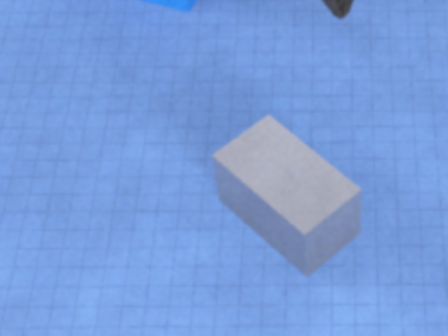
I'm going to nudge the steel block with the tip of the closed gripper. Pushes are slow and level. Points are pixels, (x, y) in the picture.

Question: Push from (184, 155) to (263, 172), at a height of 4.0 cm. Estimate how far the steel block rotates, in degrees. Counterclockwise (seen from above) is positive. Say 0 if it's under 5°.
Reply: 0
